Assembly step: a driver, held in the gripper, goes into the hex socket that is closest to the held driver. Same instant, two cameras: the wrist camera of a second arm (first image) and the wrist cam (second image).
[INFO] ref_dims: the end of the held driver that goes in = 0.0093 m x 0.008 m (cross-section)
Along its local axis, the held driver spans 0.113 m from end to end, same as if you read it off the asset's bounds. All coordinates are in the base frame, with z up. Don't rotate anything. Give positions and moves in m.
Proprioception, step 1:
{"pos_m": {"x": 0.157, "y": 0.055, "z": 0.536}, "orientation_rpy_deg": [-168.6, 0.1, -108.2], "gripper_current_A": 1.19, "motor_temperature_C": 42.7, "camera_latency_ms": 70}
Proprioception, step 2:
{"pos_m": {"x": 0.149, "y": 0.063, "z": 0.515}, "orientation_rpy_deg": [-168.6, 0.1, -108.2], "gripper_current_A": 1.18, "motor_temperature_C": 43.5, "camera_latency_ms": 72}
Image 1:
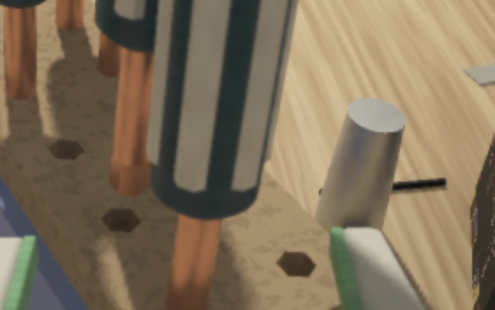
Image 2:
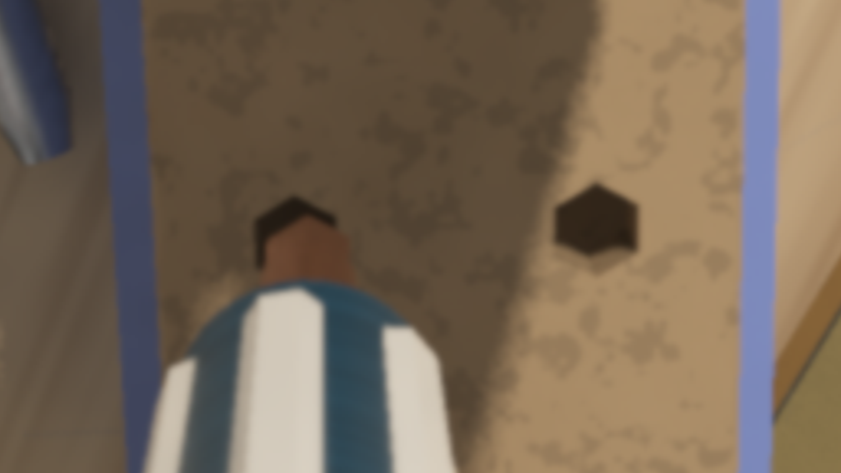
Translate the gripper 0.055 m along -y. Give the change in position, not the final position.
{"x": 0.000, "y": -0.055, "z": 0.000}
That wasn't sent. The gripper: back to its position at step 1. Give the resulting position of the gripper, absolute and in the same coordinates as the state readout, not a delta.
{"x": 0.157, "y": 0.055, "z": 0.536}
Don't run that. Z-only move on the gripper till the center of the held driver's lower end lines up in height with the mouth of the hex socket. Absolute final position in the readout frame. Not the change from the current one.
{"x": 0.149, "y": 0.063, "z": 0.505}
